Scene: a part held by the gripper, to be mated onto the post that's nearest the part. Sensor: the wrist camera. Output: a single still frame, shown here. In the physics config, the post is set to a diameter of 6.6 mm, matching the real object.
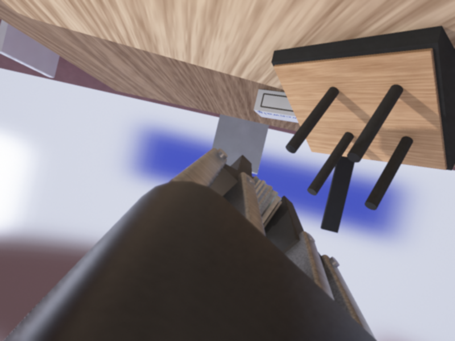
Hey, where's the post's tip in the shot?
(290, 149)

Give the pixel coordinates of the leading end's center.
(260, 189)

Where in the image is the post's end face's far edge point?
(288, 151)

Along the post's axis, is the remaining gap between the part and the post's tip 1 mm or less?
no

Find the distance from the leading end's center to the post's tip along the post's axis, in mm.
30.1 mm

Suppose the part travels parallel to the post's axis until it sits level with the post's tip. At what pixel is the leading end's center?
(290, 149)

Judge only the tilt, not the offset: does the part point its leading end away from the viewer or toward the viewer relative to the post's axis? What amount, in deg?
toward, 3.3 degrees

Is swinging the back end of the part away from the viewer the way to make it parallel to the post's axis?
no

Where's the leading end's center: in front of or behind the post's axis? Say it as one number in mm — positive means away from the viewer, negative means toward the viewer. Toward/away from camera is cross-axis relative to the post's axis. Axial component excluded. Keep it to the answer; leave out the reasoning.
0.0
